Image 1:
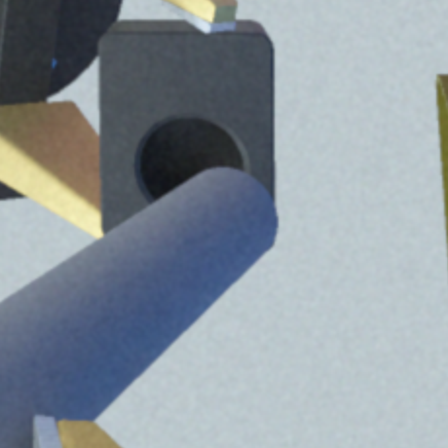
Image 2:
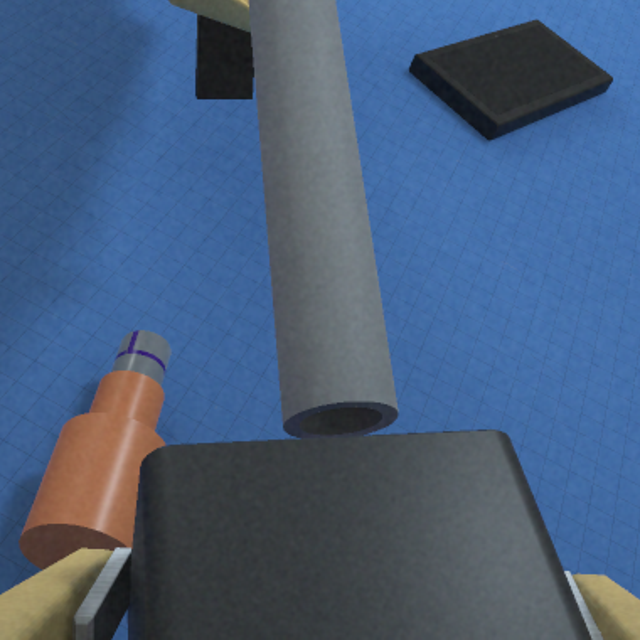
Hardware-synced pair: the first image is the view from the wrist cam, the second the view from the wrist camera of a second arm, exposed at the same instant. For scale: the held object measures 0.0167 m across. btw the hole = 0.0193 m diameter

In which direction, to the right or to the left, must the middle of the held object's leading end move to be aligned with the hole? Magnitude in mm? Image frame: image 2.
1.3 mm left
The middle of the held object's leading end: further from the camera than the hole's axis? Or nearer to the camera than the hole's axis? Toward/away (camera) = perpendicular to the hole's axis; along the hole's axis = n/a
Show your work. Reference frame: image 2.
Image 2: tip at (341, 421), hole at (353, 519)
Image 1: tip at (228, 215), hole at (191, 168)
Let g be the gap along the axis, d the offset away from image 2's camera, and s the offset to the right in image 2
s ≈ 1.3 mm
In image 2 it looks 13.1 mm out along the axis: 0.87 g - 0.49 d = 13.1
In image 1 it looks 6.5 mm across the axis (right is positive): 0.96 d - 0.29 s = 6.5
Solving: g = 19.1 mm, d = 7.2 mm
Answer: further
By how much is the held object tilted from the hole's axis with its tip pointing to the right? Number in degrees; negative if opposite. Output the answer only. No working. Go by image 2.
-7
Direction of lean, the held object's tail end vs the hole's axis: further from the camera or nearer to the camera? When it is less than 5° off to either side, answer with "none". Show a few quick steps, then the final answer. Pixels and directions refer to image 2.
Tip at (341, 421)
50 mm back along its center line: (308, 139)
If it were straight, that would be at (287, 200)
The difference has a component of 64.2 px nearer to the camera
At about 4.32 px/mm, that's 64.2 / 4.32 = 14.9 mm
Its tail end leans asin(14.9 / 50) = 17° that way, so its tip points further from the camera
Answer: nearer
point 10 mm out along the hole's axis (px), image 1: (190, 180)
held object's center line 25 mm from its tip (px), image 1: (177, 255)
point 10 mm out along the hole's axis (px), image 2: (337, 449)
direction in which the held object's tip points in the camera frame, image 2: [0.11, 0.84, -0.54]
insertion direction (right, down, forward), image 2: [0.19, 0.62, -0.76]
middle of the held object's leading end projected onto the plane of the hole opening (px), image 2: (370, 545)
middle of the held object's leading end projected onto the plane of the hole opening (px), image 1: (225, 188)
